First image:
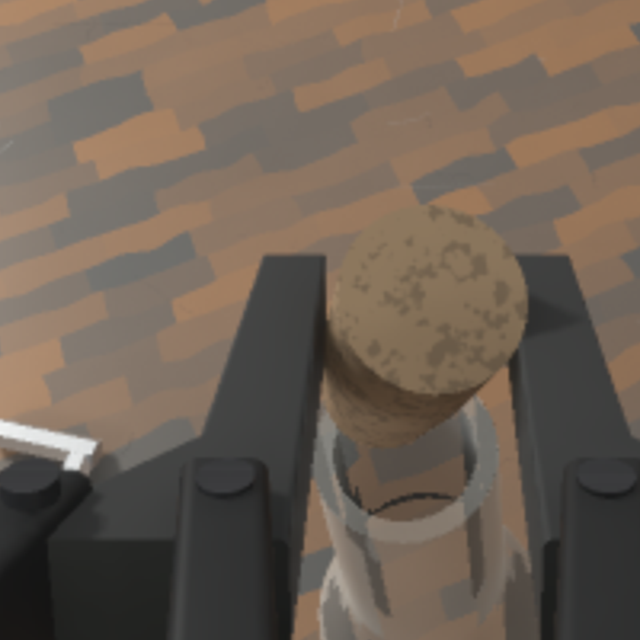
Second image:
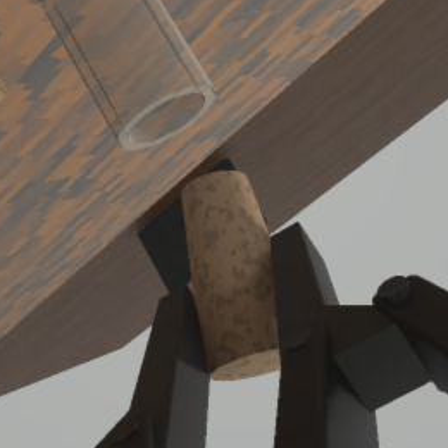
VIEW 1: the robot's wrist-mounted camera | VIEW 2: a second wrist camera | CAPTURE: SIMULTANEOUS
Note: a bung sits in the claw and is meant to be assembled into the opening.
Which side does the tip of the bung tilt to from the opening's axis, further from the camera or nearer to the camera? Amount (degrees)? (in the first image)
16° further

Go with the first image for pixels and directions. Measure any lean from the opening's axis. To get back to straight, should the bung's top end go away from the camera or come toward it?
Away

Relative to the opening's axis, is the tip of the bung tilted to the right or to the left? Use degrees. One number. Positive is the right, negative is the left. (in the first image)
-10

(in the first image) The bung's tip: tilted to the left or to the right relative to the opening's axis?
Left

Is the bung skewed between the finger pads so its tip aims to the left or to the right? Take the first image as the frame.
Left
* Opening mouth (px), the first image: (405, 450)
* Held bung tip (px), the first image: (382, 387)
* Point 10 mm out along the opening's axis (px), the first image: (399, 414)
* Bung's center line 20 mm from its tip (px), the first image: (407, 342)
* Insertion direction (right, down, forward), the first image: [0.07, 0.66, 0.75]
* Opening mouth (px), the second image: (167, 118)
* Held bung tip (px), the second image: (214, 187)
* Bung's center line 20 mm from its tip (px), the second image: (237, 279)
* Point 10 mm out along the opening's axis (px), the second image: (190, 157)
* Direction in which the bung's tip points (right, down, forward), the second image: [-0.24, -0.84, 0.48]
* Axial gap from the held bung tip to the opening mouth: 18 mm
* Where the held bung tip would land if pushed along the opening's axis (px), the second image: (171, 114)
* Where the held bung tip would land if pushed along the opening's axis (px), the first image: (394, 455)

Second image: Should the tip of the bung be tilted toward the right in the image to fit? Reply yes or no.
no

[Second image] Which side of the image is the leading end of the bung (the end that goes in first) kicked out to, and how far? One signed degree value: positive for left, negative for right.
-15°
